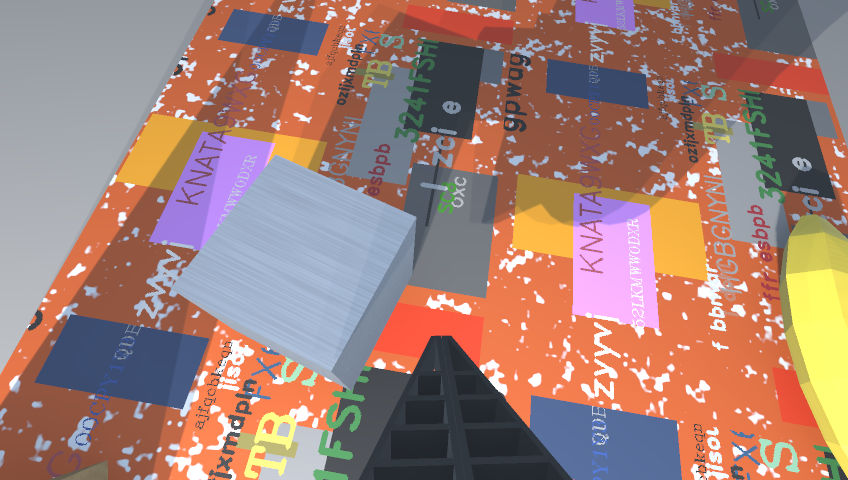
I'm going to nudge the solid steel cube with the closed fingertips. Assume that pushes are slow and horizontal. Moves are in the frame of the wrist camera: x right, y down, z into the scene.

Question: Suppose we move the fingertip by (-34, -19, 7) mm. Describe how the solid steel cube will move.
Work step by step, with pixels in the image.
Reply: The push goes from (440, 351) to (338, 288).
In the image, it goes mostly left.
The center of mass is at (315, 280). Projected to the push's height, it's at (311, 271).
The push's line passes through the center of mass.
Pushing left, through the center of mass, slides it with almost no turn.
Answer: It slides along with almost no turn.
